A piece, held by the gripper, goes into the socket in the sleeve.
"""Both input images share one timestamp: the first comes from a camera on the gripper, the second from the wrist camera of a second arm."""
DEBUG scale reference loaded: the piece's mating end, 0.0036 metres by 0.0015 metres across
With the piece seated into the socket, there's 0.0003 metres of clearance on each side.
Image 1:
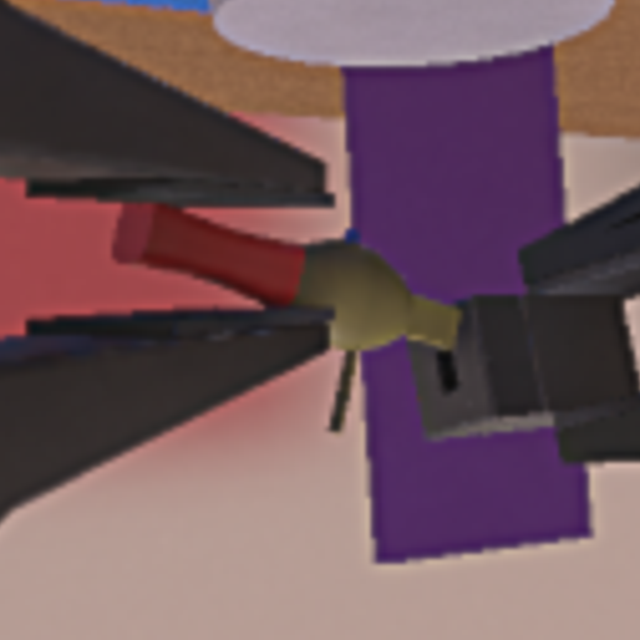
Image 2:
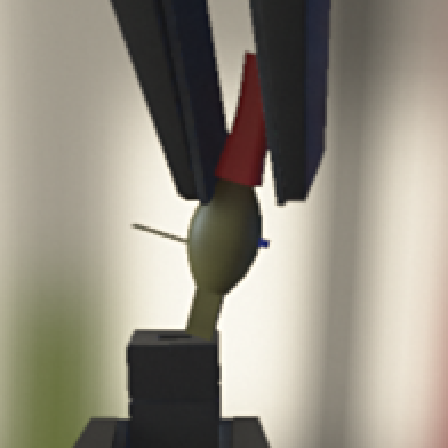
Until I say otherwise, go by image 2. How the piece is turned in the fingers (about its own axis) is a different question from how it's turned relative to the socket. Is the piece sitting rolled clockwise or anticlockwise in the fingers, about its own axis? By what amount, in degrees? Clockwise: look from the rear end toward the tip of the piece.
Can't tell exactly from this view: probably between 24 degrees clockwise and 14 degrees anticlockwise. A closer look or another angle would help.

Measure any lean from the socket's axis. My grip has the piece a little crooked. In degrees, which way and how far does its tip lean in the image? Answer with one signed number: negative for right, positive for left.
15°

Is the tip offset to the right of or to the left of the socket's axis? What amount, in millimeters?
Right, 3 mm

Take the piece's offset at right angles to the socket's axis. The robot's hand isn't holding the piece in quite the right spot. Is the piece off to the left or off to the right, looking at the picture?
It's off to the right.

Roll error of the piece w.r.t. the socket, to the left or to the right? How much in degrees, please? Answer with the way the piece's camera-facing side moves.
Can't tell exactly from this view: probably between 33 degrees left and 4 degrees right. I'd look again from closer, or from another side.

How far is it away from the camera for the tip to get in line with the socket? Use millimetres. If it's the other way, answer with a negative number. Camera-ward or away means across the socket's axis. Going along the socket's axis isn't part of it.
+2

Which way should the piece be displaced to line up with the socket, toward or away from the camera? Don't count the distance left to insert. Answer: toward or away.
away

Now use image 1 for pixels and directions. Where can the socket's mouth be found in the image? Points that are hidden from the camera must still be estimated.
(446, 368)

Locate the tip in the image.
(452, 328)

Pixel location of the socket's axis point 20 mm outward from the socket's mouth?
(281, 378)

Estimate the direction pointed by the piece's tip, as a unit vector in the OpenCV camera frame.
[0.66, 0.26, 0.70]

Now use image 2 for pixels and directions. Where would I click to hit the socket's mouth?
(174, 336)

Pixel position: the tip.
(199, 335)

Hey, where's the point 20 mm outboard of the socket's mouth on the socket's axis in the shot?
(169, 176)

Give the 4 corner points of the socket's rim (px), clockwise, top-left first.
(158, 335), (190, 334), (190, 338), (157, 338)

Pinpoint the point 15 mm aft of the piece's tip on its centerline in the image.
(228, 218)

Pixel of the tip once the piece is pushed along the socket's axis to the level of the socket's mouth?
(199, 340)

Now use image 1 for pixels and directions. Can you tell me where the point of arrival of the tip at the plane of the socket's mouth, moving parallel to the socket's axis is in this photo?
(456, 328)

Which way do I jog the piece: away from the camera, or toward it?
away

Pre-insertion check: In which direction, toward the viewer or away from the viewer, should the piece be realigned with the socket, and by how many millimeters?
Away from the viewer, 2 mm
